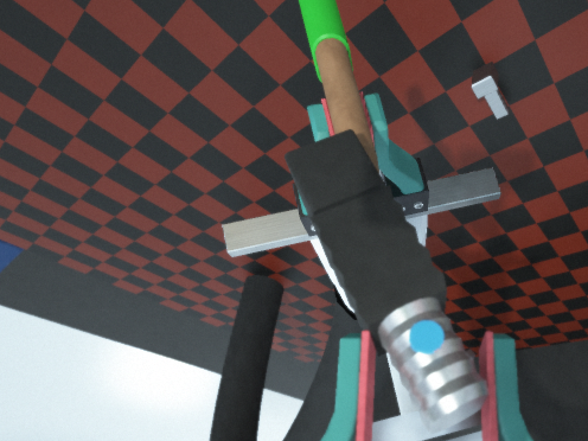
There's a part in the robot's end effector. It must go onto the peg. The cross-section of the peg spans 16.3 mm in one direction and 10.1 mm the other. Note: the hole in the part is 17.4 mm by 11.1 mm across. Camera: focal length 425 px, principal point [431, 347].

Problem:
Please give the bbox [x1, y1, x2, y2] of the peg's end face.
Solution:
[342, 146, 379, 187]
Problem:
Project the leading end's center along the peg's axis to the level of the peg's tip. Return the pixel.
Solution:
[326, 166]
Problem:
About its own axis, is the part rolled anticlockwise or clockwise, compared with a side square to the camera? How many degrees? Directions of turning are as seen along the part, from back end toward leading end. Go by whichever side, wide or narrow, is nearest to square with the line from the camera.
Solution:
9° clockwise
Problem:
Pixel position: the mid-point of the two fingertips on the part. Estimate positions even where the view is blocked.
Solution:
[427, 340]
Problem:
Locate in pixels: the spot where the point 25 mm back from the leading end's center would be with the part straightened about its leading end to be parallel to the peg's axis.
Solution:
[346, 251]
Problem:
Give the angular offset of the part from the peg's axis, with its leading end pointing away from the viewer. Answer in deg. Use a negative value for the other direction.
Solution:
1
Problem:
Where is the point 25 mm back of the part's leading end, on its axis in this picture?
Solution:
[365, 244]
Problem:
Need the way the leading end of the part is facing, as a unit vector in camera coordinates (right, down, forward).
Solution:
[-0.46, -0.83, 0.31]
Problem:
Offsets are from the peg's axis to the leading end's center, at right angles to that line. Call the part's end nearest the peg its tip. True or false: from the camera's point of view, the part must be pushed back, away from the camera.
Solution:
True
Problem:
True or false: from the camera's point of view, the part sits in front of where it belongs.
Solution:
True
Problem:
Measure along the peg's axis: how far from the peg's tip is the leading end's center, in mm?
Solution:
3.5 mm
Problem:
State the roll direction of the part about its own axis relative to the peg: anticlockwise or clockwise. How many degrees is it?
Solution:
0°
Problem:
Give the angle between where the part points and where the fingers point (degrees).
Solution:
27
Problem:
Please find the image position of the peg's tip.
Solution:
[361, 168]
